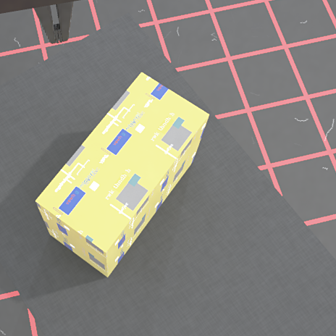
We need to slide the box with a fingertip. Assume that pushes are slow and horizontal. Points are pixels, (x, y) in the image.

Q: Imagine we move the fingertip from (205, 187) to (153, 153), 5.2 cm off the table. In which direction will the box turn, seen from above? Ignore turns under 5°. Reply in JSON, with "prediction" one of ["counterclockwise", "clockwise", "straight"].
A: {"prediction": "counterclockwise"}
